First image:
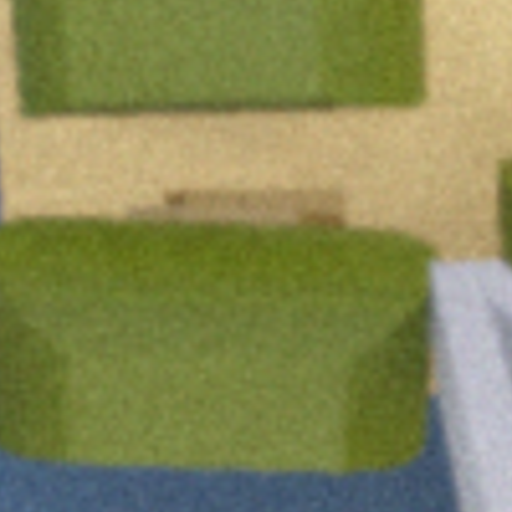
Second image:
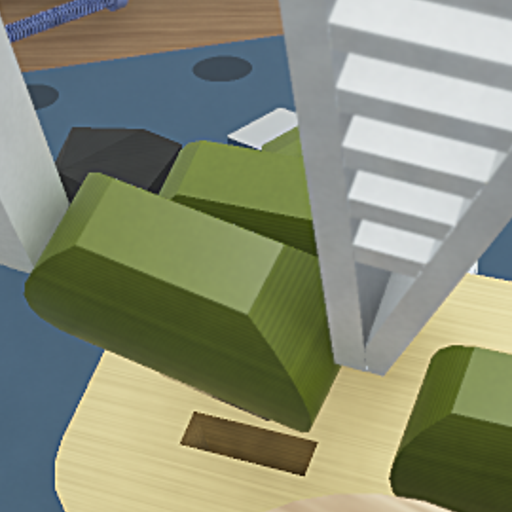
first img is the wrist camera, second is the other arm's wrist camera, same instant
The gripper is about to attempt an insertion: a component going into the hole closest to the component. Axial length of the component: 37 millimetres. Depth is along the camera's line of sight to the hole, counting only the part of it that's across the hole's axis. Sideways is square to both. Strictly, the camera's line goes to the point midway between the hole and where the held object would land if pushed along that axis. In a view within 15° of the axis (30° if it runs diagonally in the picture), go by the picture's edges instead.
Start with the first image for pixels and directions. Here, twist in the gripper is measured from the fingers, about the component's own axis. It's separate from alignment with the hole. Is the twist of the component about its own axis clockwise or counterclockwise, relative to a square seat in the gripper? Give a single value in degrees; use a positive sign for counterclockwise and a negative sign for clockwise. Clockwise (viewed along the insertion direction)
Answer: -6.1

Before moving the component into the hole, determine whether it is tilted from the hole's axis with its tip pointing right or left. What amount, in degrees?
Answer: Left, 10.7 deg

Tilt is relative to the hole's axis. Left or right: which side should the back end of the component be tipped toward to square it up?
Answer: Left

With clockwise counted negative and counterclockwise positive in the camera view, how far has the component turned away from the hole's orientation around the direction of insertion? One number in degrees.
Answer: -6.1°

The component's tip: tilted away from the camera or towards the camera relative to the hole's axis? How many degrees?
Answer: Towards, 1.3 deg

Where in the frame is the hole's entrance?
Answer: [254, 215]

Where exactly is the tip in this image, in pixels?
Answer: [211, 223]

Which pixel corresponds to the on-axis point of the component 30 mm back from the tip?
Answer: [207, 373]

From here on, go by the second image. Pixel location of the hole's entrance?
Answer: [248, 443]

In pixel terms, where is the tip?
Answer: [220, 388]

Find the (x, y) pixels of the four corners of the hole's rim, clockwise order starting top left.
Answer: [194, 411], [318, 441], [304, 476], [179, 444]

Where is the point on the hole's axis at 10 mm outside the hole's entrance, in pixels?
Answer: [231, 399]

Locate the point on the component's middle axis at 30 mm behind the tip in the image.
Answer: [187, 275]

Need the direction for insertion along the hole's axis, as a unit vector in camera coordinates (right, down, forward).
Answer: [0.23, 0.60, 0.77]

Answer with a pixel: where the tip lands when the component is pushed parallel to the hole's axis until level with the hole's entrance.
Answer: [235, 427]

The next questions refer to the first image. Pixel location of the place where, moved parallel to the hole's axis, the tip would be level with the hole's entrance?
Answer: [227, 198]
